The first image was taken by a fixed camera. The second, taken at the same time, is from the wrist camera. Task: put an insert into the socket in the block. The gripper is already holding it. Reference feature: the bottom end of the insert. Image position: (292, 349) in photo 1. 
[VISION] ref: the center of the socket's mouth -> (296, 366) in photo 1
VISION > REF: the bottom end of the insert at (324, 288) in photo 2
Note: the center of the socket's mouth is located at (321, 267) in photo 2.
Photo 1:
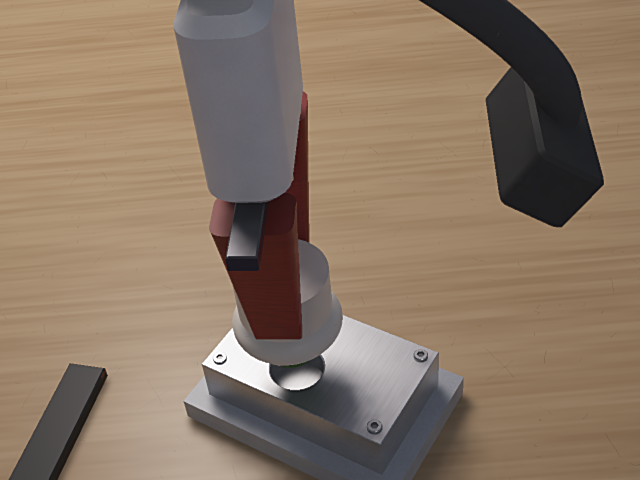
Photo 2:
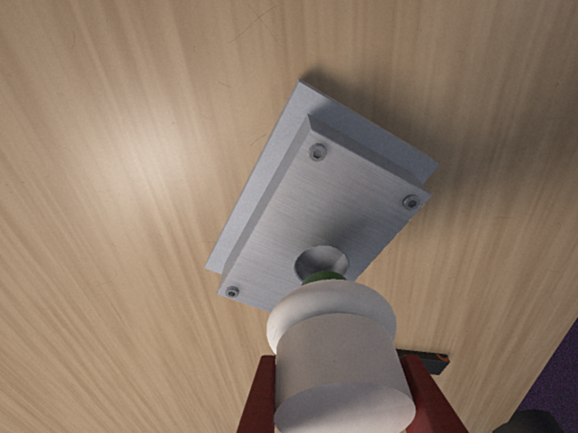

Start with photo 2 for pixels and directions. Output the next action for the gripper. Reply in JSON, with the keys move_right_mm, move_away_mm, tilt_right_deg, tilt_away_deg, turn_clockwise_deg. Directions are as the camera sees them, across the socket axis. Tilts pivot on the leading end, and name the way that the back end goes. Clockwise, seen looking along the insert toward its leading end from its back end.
{"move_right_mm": 0.1, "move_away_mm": -0.8, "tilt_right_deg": 0, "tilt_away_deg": 0, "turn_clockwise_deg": 0}
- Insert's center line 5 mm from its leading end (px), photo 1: (290, 341)
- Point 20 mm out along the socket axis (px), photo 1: (292, 334)
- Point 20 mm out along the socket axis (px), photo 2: (327, 306)
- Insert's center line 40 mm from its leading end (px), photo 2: (341, 401)
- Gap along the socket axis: 10.7 mm
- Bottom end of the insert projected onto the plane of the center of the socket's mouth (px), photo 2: (321, 269)
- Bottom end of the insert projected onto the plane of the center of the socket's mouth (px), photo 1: (294, 367)
